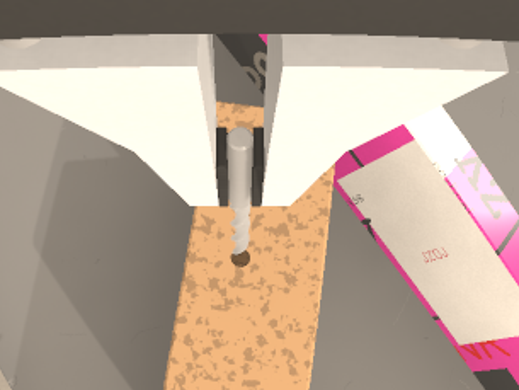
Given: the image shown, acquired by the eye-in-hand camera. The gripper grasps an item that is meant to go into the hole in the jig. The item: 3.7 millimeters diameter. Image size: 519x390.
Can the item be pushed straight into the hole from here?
Yes. It's lined up and straight, so push it straight in.

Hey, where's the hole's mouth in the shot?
[240, 257]

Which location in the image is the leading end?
[240, 248]

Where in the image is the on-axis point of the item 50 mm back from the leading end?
[240, 149]

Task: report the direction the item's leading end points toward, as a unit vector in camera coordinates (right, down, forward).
[0.00, 0.37, 0.93]

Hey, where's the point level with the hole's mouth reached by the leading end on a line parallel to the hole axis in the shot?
[240, 257]
